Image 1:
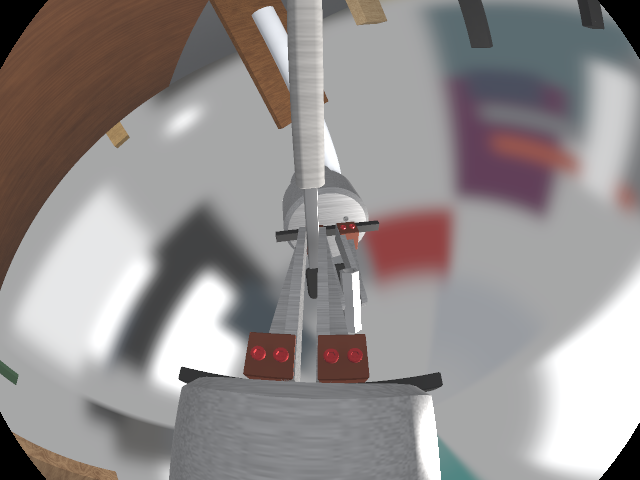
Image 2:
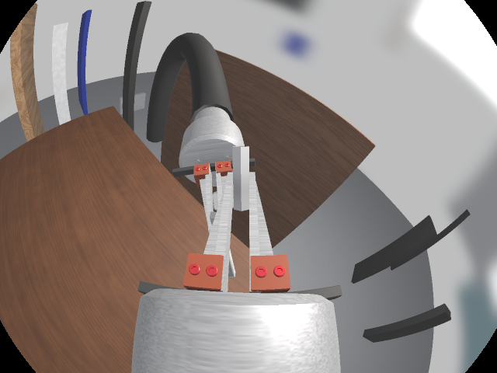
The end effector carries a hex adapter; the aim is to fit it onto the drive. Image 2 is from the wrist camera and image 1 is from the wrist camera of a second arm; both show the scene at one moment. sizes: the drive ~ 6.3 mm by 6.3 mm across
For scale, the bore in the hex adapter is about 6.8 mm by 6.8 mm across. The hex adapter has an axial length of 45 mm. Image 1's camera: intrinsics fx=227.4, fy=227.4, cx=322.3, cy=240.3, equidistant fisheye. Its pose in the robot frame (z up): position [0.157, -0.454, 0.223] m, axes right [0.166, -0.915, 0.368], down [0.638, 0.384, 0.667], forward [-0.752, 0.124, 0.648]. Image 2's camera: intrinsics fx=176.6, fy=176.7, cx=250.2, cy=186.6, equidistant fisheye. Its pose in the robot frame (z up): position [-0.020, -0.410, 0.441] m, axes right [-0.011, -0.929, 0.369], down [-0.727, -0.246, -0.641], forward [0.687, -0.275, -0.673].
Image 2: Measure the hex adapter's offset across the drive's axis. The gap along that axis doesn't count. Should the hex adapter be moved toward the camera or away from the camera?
away from the camera
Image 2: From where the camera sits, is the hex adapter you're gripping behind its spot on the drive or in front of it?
In front
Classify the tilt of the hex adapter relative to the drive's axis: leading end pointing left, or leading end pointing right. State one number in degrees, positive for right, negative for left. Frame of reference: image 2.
-6
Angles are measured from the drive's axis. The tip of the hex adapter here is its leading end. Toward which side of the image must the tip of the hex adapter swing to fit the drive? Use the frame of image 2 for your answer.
Right
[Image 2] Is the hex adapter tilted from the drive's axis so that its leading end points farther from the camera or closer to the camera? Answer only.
Closer
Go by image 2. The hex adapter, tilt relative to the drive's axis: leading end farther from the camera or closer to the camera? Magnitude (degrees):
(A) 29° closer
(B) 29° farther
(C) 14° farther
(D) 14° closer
A
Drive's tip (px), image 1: (314, 264)
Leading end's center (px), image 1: (349, 270)
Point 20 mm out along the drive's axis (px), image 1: (315, 285)
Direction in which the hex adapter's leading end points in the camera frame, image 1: [-0.10, -0.98, -0.16]
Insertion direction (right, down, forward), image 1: [-0.01, -0.78, -0.63]
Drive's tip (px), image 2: (213, 215)
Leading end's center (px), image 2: (241, 208)
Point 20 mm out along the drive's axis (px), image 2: (209, 198)
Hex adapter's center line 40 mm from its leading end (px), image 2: (241, 154)
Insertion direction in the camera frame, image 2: [-0.01, 0.71, 0.71]
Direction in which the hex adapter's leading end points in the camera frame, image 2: [0.00, 0.96, 0.26]
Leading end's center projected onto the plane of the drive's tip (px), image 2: (242, 215)
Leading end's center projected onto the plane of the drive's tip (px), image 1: (350, 259)
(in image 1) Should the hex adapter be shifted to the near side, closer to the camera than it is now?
Yes
